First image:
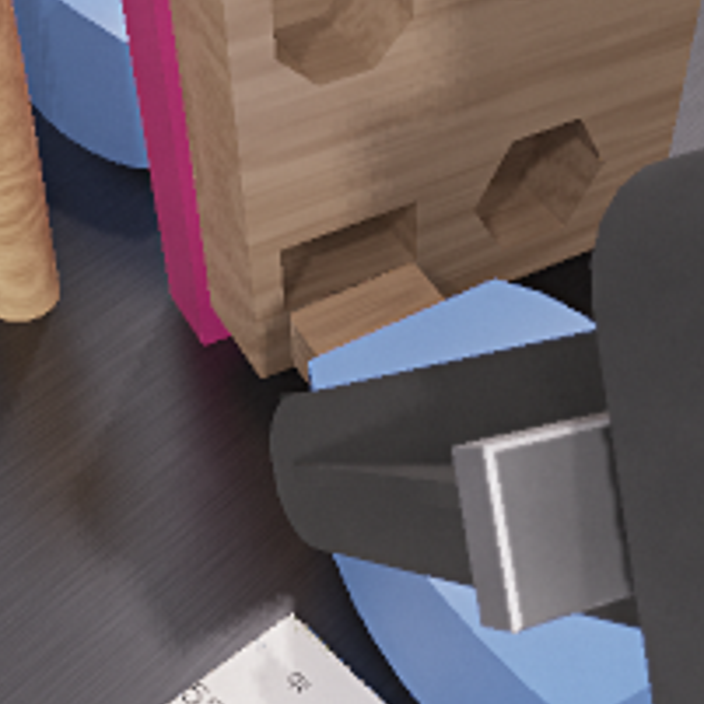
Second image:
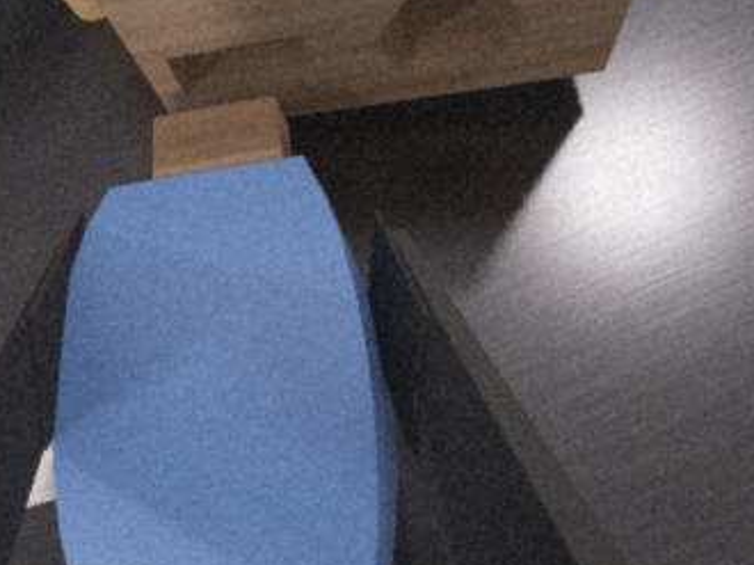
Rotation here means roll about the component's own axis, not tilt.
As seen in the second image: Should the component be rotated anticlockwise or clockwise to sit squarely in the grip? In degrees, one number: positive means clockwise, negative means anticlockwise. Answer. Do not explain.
16
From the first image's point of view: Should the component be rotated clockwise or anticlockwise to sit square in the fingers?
clockwise
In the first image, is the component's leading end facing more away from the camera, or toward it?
away
